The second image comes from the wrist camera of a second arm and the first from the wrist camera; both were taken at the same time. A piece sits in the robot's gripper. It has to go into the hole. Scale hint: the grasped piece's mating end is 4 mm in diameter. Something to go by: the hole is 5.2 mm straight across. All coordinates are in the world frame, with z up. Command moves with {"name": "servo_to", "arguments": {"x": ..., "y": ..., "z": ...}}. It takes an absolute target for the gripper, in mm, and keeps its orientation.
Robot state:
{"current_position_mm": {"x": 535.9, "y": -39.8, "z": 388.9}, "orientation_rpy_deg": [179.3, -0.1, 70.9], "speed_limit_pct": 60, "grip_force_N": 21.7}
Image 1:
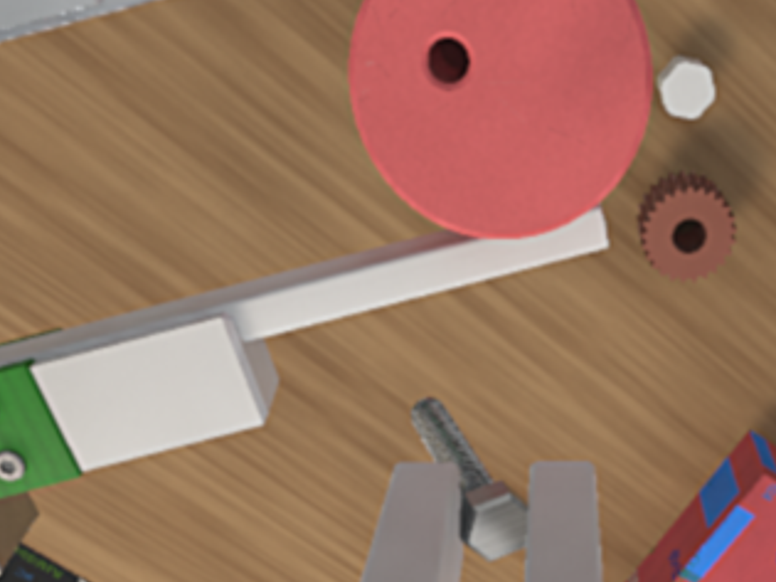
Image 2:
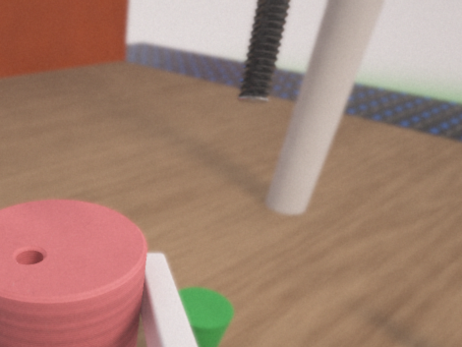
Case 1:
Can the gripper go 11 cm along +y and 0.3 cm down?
{"name": "servo_to", "arguments": {"x": 535.9, "y": 70.2, "z": 385.9}}
